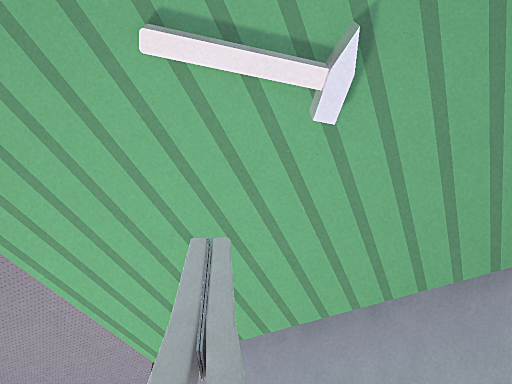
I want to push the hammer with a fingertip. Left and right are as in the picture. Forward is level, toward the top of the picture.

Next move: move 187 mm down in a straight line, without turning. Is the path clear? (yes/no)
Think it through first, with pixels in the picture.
Path of the gripper's tip: [211, 254] to [228, 68]
Height above the table: 210 mm to 24 mm
Nothing is in the way.
Answer: yes
